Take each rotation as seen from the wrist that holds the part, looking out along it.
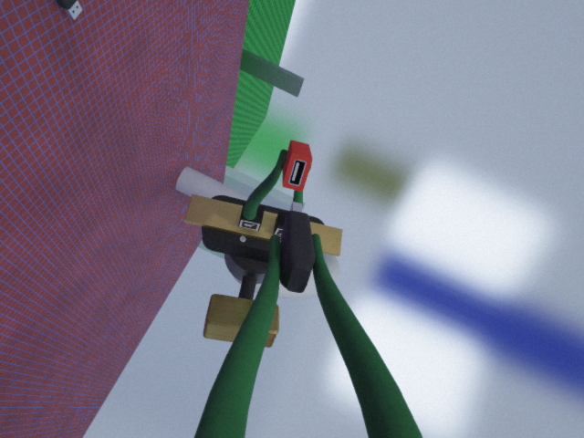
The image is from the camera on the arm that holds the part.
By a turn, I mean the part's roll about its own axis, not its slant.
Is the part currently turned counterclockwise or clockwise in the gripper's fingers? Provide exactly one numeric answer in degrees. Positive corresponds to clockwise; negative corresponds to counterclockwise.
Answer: 14
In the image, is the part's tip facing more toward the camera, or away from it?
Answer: away
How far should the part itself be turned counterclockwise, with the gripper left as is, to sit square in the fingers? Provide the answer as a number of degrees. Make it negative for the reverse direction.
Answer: 14
